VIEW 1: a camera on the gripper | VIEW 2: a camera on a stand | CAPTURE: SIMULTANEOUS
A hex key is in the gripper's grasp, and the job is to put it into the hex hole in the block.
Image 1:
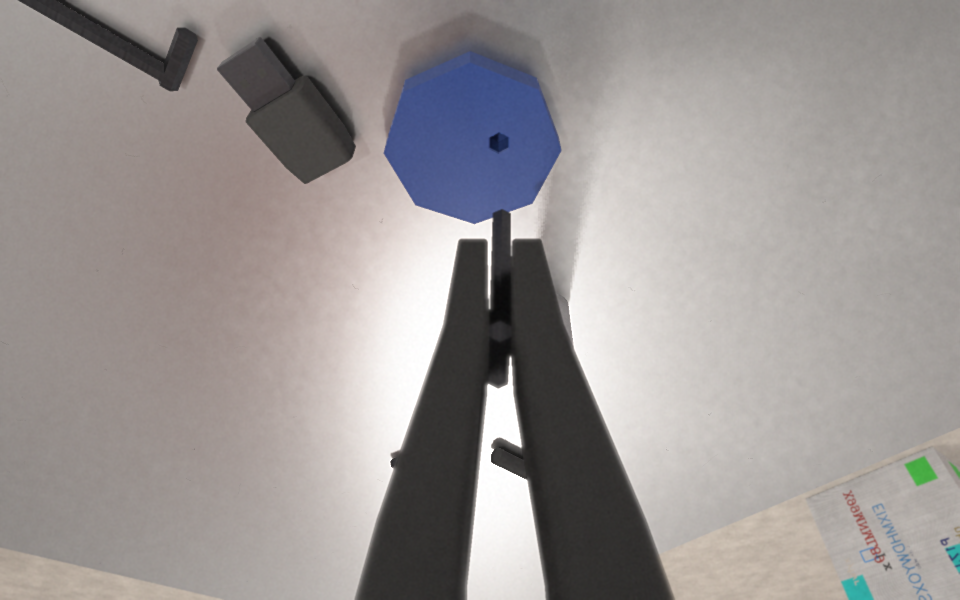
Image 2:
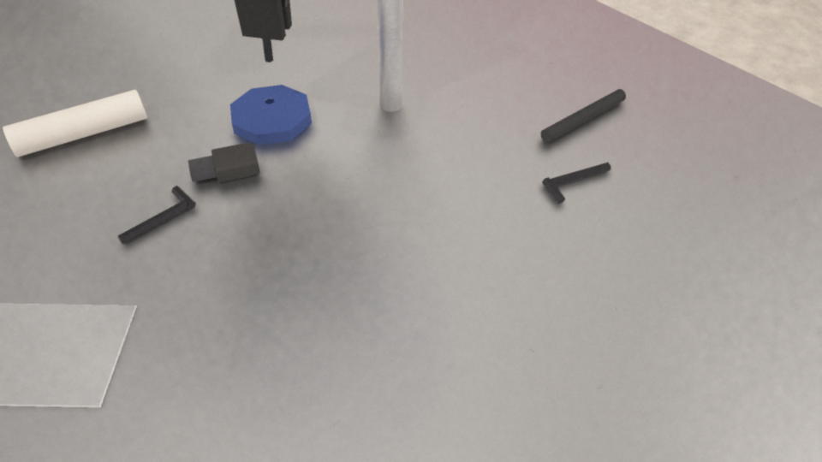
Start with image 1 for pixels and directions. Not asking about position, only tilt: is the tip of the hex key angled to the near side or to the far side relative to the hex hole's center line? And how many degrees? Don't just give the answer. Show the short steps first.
If it were straight, the hex key would be seen about 36° from end-on
It's seen about 39° from end-on
Its back end leans 39 - 36 = 3° to the far side, so its tip points to the near side
=> Near side, 3°

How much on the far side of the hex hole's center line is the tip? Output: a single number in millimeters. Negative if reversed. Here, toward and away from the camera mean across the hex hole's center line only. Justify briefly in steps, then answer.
Image 1: tip at [501, 216], hex hole at [498, 143]
Image 2: tip at [269, 60], hex hole at [269, 100]
Let g be the gap along the axis, d the offset away from image 1's camera, and s the offset to the right in image 1
s ≈ -0.1 mm
In image 1 it looks 15.7 mm out along the axis: 0.48 g + 0.88 d = 15.7
In image 2 it looks 20.4 mm out along the axis: 0.81 g - 0.2 d + 0.55 s = 20.4
Solving: g = 26.1 mm, d = 3.6 mm
=> 3.6
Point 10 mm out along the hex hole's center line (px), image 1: [499, 164]
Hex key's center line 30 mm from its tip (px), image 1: [500, 318]
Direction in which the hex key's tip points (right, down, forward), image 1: [0.04, -0.73, 0.68]
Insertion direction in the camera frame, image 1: [0.00, -0.69, 0.72]
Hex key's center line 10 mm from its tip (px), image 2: [267, 43]
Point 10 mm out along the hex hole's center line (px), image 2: [266, 85]
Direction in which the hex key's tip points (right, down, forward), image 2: [-0.06, 0.64, 0.76]
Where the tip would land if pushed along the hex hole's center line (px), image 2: [276, 101]
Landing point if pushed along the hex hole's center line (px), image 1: [499, 156]
